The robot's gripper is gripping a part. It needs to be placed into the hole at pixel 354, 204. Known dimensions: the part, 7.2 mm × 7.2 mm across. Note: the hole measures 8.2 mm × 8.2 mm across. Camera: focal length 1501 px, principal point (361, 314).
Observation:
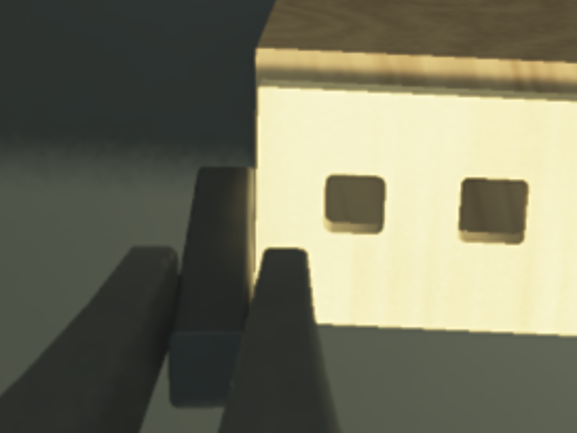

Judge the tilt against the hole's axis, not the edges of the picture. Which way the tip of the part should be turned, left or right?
It should be turned to the right.
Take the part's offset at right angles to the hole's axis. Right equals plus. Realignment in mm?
16.5 mm
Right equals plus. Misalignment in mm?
-16.5 mm
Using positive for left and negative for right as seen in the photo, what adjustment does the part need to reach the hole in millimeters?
-16.5 mm
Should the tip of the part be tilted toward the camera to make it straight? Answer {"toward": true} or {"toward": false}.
{"toward": true}
